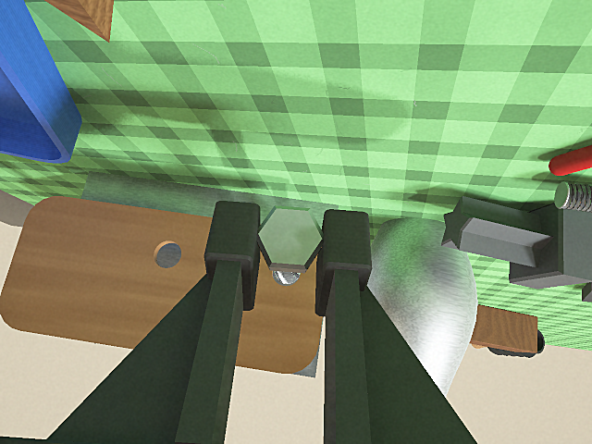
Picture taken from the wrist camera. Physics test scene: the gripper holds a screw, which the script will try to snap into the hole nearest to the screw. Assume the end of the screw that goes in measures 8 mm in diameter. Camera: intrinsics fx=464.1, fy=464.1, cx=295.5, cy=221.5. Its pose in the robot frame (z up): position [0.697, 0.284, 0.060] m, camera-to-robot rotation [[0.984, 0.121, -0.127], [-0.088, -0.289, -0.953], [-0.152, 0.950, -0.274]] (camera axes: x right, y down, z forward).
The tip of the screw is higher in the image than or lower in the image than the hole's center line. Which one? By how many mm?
lower, 1.6 mm
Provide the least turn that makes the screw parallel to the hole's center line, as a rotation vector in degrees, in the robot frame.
[-2, 0, 4]
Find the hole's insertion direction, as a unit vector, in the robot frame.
[-0.06, -1.00, 0.00]
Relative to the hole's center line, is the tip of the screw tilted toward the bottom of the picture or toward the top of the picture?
up
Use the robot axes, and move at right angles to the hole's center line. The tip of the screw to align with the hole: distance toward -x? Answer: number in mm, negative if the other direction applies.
1.1
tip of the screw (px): [287, 270]
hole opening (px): [286, 271]
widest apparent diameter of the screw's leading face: 26 px
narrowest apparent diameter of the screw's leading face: 25 px
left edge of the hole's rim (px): [272, 271]
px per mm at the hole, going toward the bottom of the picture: 3.1
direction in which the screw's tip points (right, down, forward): [-0.03, 0.24, 0.97]
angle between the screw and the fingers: 63 deg
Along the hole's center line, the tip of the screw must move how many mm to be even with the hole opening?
Can't tell exactly when looking along the axis: roughly 7 to 23 mm. A side view would settle it.
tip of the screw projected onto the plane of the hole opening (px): [289, 276]
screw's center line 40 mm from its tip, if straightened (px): [279, 237]
